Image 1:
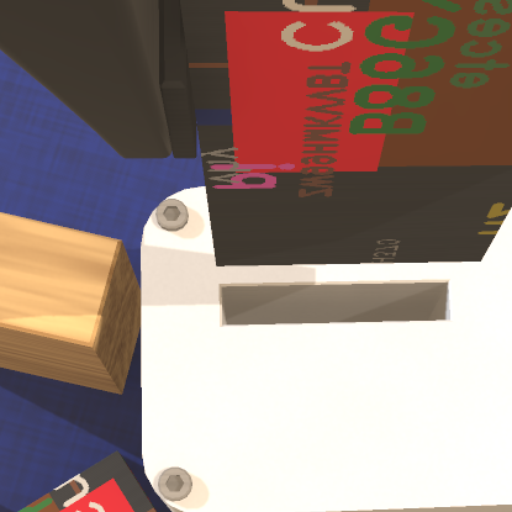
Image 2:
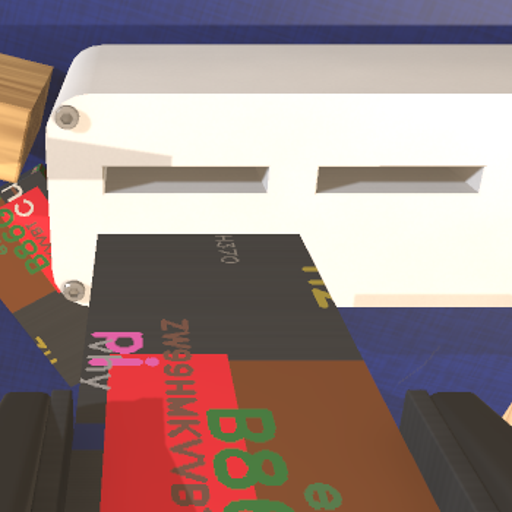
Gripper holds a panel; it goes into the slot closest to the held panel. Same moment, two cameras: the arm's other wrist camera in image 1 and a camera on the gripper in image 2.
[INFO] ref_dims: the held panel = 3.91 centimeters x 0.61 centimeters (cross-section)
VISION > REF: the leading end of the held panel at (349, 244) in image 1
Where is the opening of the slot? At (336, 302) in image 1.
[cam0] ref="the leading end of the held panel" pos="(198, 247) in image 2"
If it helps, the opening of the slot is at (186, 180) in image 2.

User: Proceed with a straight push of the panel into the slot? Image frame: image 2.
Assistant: Yes. It's lined up and straight, so push it straight in.

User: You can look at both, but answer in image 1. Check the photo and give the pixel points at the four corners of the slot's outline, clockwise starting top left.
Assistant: (221, 285), (448, 281), (450, 319), (222, 324)

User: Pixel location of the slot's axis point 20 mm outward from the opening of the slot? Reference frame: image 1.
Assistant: (344, 270)

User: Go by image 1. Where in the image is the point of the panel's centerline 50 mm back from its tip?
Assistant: (379, 99)

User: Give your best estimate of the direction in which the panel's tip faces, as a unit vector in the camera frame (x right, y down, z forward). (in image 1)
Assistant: [-0.10, 0.22, 0.97]

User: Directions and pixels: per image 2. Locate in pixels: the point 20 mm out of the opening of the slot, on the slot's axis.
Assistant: (192, 217)

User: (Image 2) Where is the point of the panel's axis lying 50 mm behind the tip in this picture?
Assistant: (233, 440)

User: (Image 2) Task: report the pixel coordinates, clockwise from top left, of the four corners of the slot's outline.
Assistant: (103, 167), (269, 167), (267, 193), (104, 193)

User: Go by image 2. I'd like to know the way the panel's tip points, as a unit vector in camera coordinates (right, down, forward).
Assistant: [0.00, -0.36, 0.93]

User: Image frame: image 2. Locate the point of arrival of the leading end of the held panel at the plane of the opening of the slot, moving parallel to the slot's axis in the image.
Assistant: (185, 180)

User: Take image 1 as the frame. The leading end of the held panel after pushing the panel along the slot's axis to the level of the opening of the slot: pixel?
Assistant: (336, 302)
